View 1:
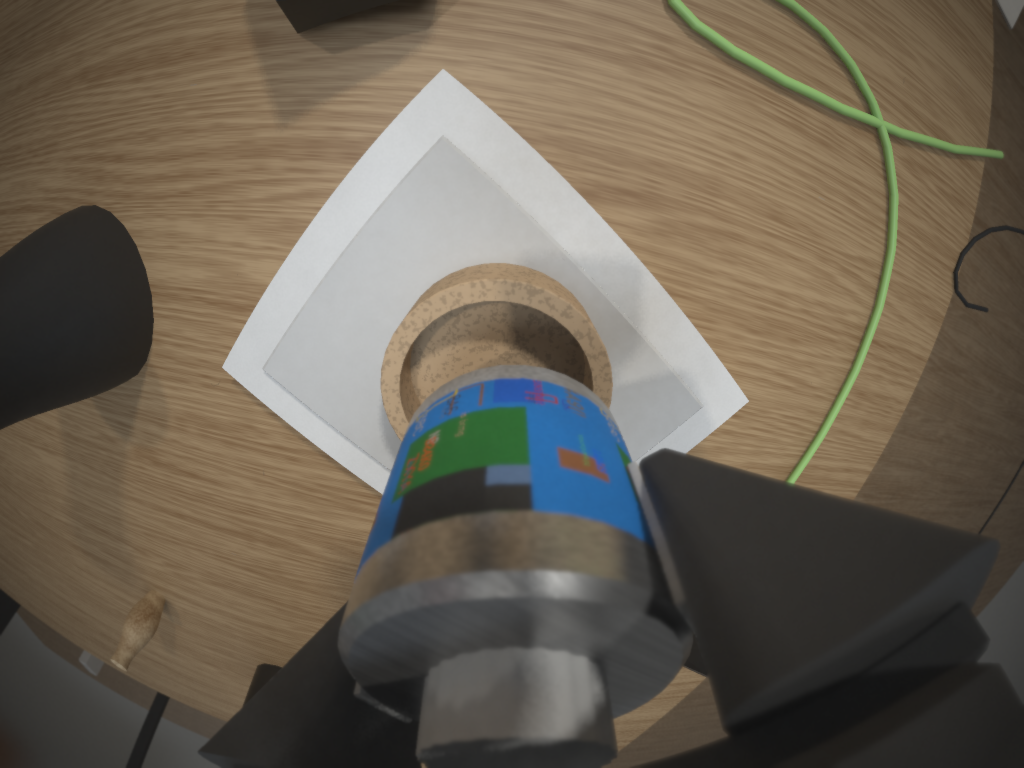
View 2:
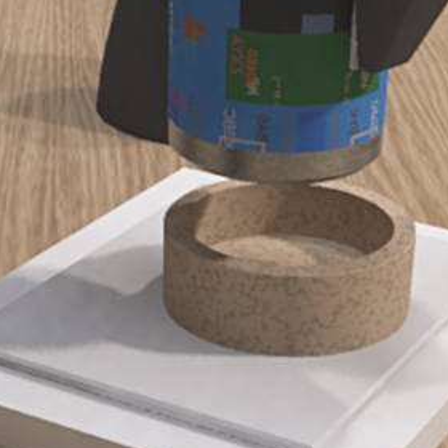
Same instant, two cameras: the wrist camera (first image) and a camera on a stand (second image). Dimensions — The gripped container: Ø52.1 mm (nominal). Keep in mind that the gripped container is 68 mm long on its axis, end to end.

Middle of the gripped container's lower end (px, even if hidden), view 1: (512, 462)
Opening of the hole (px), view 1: (495, 396)
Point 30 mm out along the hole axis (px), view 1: (492, 461)
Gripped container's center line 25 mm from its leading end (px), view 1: (513, 538)
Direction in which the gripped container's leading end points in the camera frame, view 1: [-0.01, -0.46, 0.89]
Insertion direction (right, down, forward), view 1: [-0.01, -0.46, 0.89]
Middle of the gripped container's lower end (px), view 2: (275, 148)
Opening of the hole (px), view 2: (290, 221)
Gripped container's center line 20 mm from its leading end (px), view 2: (278, 67)
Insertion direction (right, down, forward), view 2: [-0.04, 0.86, 0.52]
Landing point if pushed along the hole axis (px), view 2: (271, 230)
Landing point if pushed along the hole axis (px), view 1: (512, 415)
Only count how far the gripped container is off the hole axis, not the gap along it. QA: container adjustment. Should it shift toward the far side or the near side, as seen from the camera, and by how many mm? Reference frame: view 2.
Far side, 6.2 mm
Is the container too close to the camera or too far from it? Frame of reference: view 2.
Too close
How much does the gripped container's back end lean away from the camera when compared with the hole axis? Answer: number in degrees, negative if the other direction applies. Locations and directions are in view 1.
0
